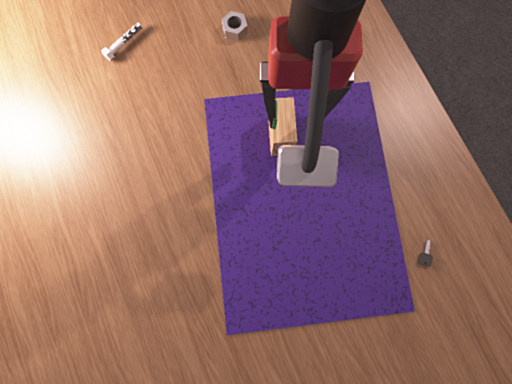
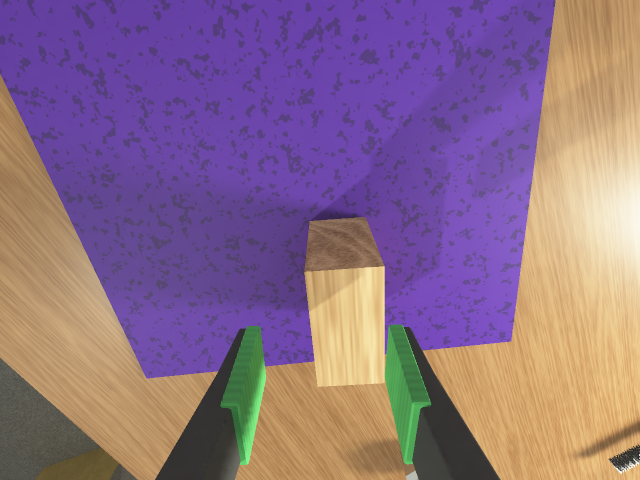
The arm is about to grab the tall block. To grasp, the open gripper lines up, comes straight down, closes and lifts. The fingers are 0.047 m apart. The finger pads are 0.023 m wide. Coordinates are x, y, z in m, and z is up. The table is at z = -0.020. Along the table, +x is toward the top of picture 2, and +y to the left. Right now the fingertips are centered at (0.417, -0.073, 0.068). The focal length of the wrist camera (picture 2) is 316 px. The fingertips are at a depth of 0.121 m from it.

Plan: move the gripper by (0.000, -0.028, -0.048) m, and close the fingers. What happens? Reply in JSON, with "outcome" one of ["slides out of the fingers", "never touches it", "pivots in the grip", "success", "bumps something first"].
{"outcome": "bumps something first"}

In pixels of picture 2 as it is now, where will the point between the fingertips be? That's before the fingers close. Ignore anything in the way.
(378, 286)

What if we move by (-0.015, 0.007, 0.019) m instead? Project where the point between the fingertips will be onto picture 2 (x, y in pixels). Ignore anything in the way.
(304, 425)

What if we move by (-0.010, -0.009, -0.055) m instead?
(339, 295)
